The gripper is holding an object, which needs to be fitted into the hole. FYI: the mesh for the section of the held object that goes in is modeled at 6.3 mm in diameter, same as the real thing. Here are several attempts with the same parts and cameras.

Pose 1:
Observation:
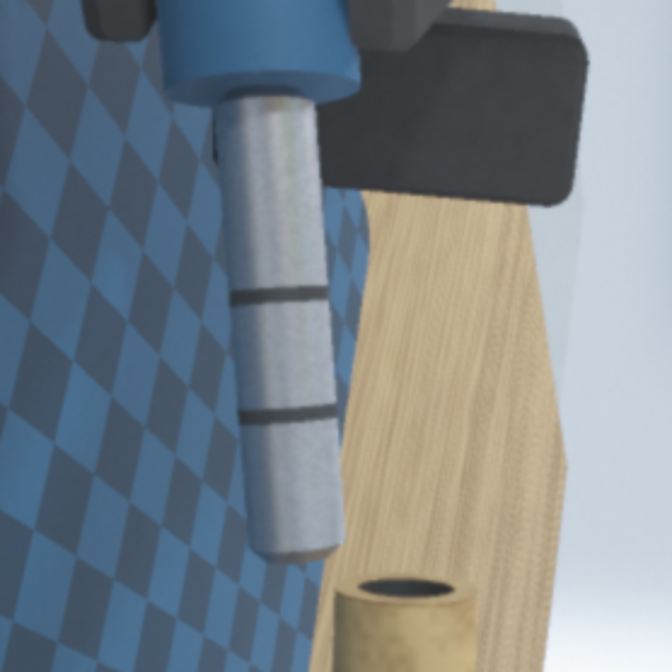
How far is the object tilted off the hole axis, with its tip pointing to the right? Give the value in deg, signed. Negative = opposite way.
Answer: 5.9
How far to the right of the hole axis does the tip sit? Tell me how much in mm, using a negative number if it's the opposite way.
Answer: -7
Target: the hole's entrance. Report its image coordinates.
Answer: (406, 588)
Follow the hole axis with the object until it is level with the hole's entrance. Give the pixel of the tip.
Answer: (297, 595)

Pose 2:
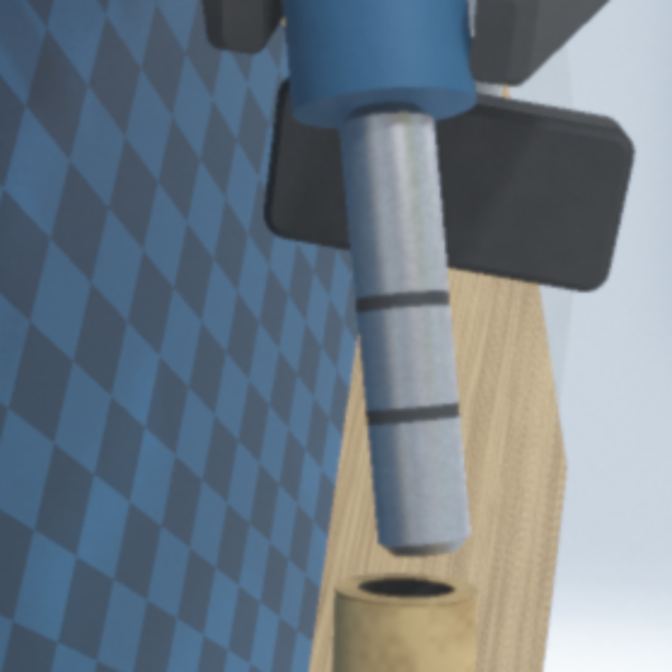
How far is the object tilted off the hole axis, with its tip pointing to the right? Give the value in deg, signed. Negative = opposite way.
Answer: 7.3
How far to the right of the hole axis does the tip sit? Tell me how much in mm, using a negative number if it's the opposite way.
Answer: 1
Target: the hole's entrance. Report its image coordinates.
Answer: (406, 588)
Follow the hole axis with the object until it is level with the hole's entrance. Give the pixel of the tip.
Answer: (423, 589)

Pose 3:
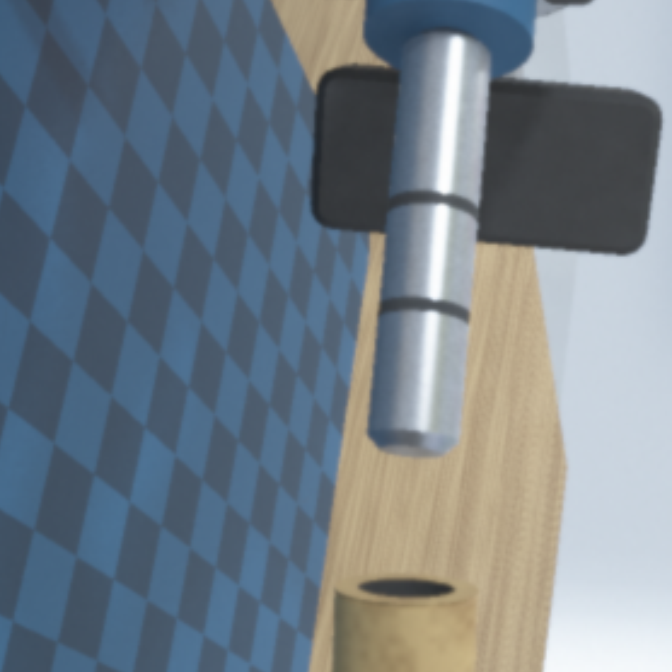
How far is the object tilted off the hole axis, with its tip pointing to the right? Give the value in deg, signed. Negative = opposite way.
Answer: -2.9
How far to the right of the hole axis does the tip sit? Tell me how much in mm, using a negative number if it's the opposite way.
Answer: 0
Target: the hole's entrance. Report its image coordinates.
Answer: (406, 588)
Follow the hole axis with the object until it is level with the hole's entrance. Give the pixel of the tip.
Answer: (406, 588)

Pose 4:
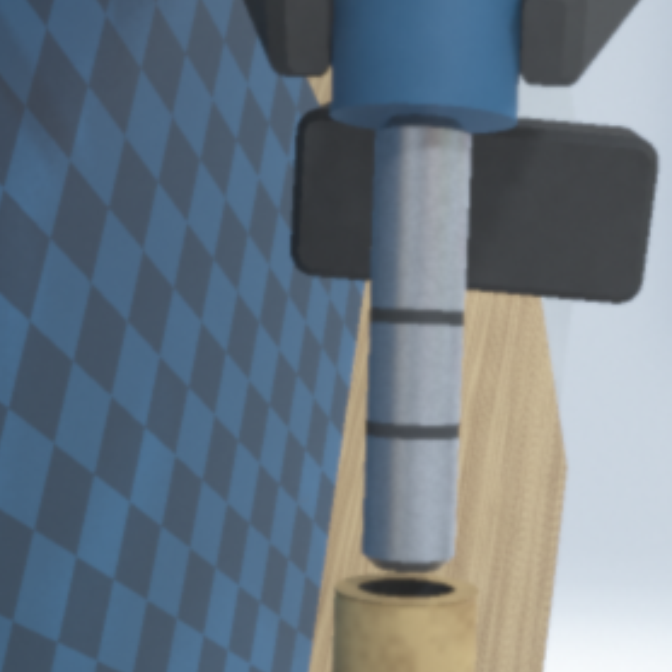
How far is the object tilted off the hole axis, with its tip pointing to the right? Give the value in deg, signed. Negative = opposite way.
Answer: 0.0
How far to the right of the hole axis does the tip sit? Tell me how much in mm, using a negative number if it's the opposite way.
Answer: 0
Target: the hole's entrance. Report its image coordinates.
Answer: (406, 588)
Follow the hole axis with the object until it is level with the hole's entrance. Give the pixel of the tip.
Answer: (406, 588)
